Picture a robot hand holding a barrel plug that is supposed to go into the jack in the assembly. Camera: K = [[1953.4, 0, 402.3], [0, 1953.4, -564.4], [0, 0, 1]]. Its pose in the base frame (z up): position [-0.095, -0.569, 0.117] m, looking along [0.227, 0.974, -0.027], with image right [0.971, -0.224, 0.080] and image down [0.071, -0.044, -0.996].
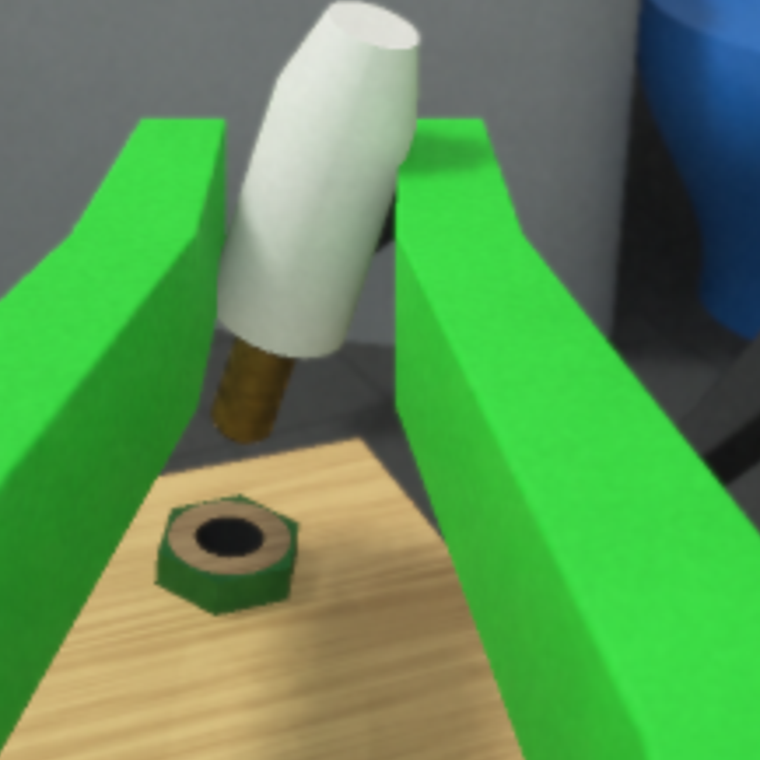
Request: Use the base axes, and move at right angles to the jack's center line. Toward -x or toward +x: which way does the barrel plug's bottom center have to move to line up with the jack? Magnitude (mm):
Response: 0.2 mm -x
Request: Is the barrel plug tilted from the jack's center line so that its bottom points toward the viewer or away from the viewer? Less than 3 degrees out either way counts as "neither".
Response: away
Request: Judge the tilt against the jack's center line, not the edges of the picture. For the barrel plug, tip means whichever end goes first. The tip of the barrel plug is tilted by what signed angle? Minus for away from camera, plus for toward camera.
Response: -5°
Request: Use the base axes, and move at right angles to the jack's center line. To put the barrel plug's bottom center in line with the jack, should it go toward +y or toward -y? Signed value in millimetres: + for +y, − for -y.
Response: -0.7
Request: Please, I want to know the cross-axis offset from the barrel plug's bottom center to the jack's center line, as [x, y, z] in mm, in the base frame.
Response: [-0.2, -0.7, 0.0]
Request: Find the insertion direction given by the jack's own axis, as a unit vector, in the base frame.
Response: [0.00, 0.00, -1.00]
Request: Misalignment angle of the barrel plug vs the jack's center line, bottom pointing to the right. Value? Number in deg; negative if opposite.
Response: -13
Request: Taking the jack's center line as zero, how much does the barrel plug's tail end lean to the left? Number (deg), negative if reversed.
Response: -13
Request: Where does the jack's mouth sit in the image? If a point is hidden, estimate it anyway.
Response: (229,537)
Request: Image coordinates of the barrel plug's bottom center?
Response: (238,428)
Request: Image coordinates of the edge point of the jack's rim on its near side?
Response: (227,558)
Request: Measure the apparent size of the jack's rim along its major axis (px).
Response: 70
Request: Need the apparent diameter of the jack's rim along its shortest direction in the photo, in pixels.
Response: 41
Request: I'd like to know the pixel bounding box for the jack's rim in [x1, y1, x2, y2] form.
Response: [194, 516, 264, 558]
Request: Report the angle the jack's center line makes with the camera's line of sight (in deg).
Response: 59
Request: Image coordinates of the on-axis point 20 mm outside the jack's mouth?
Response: (248,302)
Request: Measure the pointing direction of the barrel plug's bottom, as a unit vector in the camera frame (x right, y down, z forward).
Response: [-0.31, 0.95, 0.10]
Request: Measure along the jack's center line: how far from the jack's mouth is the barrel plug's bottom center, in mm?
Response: 8.9 mm
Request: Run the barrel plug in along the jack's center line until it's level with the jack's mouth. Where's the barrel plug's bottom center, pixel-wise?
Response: (230,532)
